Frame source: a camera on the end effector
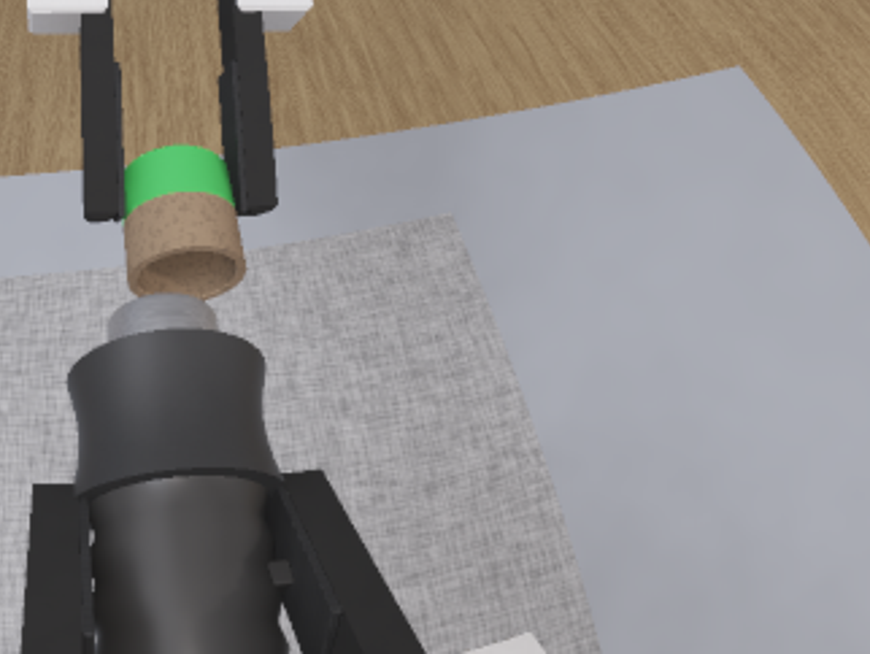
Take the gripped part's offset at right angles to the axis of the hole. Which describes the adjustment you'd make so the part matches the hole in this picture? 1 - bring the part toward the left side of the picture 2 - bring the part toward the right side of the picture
2

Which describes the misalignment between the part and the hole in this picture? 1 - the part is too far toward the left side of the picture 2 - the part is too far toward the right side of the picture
1

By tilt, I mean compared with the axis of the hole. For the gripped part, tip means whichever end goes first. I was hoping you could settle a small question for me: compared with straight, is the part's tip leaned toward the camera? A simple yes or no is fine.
No

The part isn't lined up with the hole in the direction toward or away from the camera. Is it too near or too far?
Too near
